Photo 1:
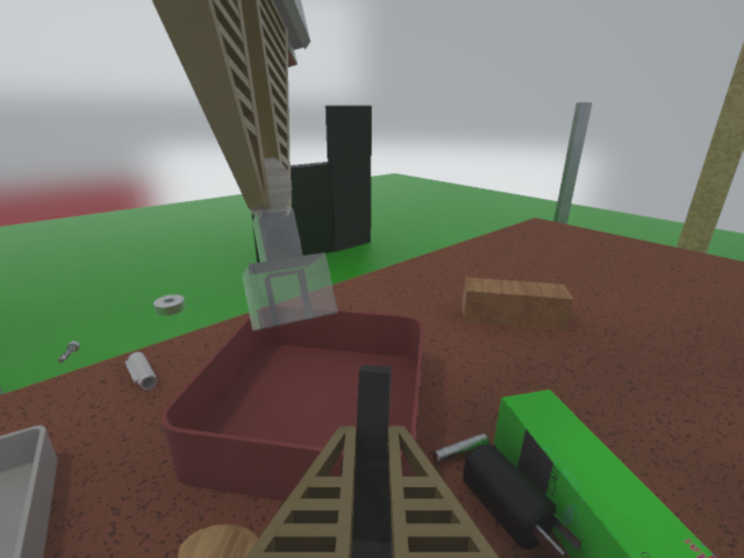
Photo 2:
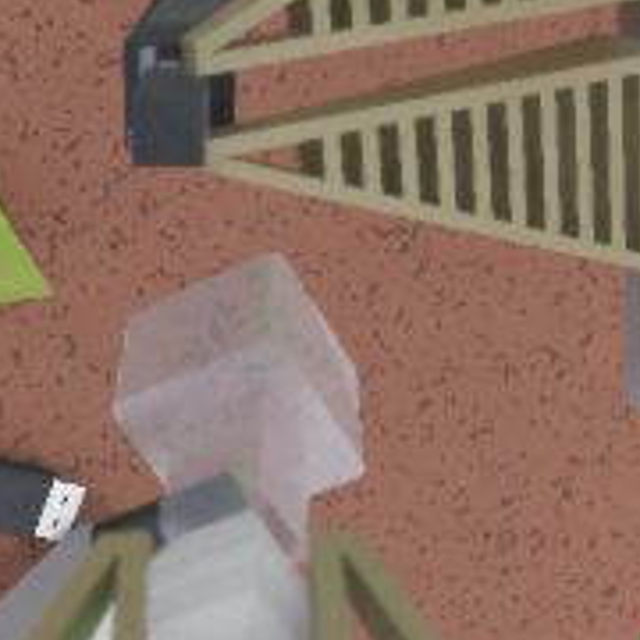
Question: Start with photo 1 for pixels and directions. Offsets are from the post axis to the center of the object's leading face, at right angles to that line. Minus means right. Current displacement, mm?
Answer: 22.0 mm
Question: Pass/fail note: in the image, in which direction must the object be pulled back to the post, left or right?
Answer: Right
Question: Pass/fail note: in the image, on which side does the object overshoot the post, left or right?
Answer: Left
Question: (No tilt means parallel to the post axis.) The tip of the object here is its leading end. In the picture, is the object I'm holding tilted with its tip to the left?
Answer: No
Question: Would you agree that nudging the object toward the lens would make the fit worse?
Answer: Yes
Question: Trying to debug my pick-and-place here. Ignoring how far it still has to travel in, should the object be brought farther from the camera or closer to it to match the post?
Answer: Farther
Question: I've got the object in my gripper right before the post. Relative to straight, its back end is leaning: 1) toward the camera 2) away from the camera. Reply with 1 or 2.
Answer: 2
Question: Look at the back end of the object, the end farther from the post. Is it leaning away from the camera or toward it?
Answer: Away
